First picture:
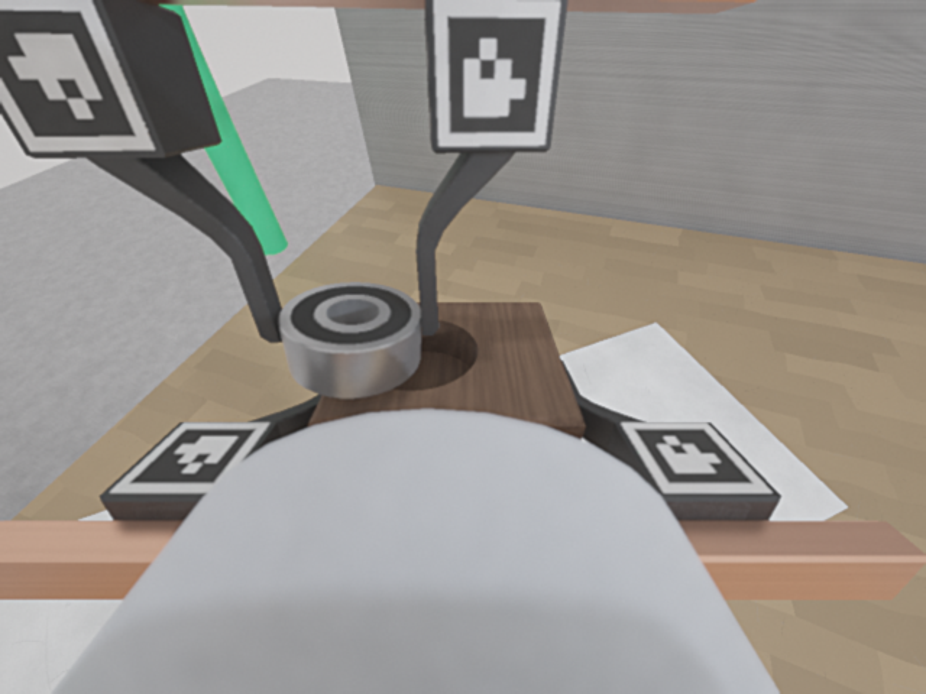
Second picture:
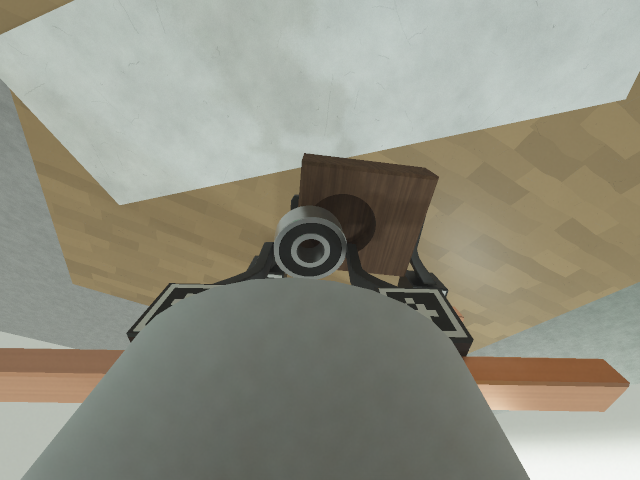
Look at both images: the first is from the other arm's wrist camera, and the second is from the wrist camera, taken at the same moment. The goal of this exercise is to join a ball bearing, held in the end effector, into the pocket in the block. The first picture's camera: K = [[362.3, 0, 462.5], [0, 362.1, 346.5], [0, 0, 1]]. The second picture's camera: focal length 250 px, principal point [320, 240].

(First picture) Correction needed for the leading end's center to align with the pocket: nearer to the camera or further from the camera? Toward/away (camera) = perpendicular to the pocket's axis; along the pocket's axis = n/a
Further
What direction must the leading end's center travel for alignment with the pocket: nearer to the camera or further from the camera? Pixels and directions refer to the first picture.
Further
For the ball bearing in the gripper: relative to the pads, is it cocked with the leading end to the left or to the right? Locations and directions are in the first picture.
Left
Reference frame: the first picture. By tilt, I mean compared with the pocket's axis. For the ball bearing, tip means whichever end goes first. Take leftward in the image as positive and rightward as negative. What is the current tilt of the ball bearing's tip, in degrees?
6°
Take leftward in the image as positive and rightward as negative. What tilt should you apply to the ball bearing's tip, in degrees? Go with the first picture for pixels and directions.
-6°
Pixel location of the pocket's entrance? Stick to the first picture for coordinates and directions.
[417, 349]
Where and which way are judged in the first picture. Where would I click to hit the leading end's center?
[357, 354]
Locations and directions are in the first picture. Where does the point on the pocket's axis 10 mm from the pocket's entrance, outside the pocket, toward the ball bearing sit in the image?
[414, 313]
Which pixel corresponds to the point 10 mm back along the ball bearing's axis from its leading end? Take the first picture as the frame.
[353, 315]
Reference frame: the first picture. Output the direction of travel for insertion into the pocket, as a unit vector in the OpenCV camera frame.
[0.00, 0.81, 0.58]
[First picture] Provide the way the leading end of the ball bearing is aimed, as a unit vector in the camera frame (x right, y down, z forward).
[-0.10, 0.81, 0.57]
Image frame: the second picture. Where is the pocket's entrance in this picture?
[341, 227]
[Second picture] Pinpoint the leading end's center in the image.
[309, 237]
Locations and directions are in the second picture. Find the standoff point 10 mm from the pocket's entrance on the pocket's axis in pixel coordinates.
[343, 238]
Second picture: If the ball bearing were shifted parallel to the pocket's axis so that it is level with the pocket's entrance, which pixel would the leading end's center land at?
[309, 234]
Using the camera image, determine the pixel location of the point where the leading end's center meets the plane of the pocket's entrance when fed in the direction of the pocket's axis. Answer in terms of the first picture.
[358, 362]
